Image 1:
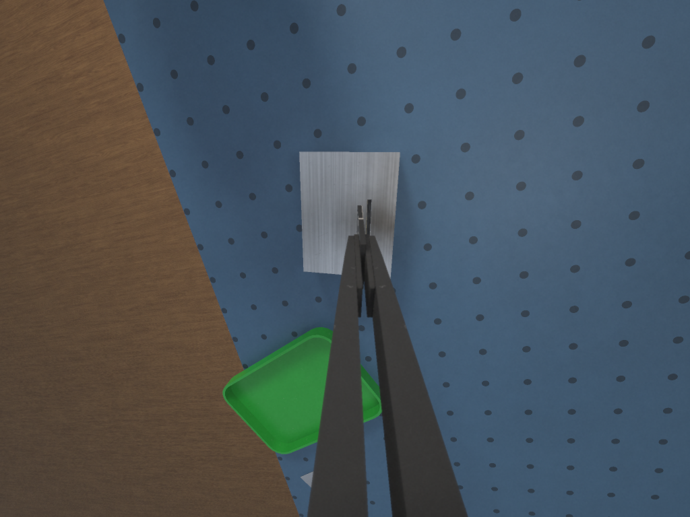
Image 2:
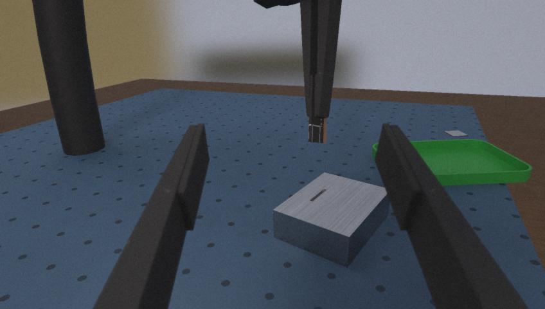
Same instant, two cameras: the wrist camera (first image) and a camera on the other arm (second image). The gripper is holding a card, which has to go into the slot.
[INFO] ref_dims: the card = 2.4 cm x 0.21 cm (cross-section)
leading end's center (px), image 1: [358, 226]
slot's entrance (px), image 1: [368, 218]
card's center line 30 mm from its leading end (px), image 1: [361, 265]
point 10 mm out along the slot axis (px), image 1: [367, 221]
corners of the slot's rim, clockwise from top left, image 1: [367, 199], [371, 199], [369, 236], [366, 236]
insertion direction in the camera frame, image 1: [0.18, -0.31, 0.93]
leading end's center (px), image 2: [317, 142]
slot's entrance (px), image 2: [318, 194]
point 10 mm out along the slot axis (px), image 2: [318, 183]
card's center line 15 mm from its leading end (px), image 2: [318, 123]
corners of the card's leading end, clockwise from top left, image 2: [308, 141], [310, 141], [326, 143], [323, 143]
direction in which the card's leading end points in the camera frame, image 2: [-0.03, 1.00, 0.00]
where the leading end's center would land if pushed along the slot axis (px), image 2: [316, 196]
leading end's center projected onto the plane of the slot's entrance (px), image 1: [368, 212]
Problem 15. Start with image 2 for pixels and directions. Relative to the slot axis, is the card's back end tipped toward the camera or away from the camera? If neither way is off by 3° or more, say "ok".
away
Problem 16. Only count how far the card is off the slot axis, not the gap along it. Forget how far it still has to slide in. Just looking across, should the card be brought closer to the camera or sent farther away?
farther away
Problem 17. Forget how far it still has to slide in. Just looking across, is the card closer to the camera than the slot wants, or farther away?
closer
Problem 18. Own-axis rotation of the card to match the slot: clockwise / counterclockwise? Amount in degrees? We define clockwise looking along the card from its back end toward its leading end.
counterclockwise, 1°
